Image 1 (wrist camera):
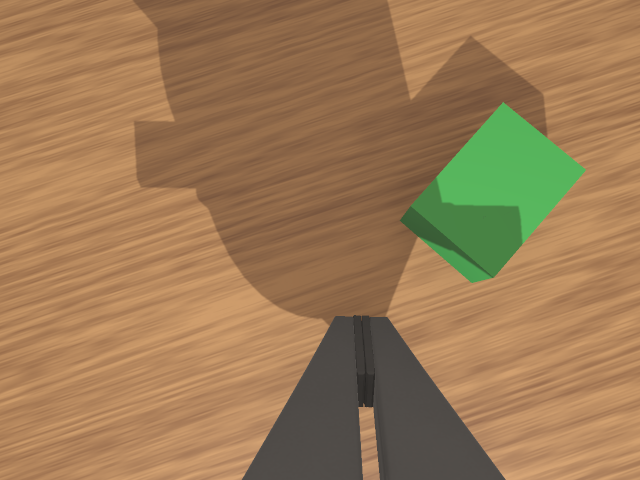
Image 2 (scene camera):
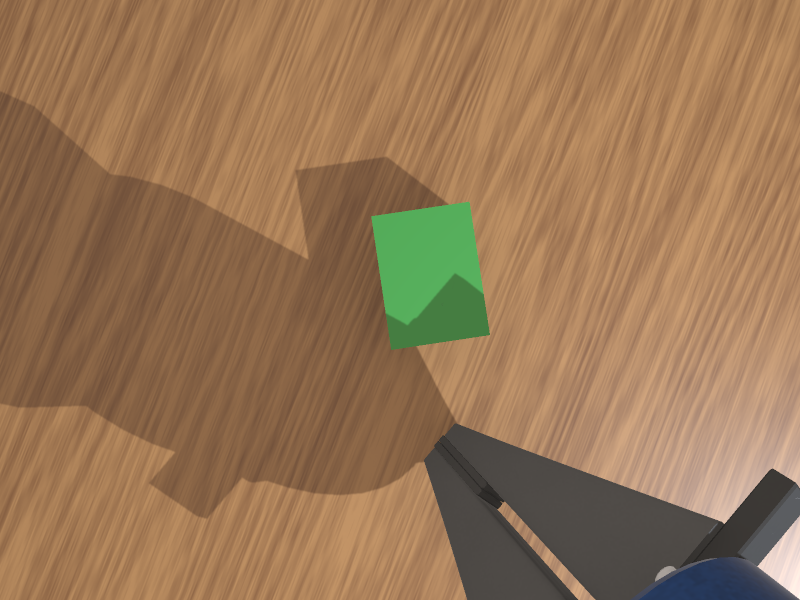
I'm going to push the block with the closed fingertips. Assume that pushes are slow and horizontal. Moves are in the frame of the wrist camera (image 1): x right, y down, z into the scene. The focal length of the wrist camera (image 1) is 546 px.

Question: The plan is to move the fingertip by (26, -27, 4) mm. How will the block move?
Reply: It slides along with almost no turn.
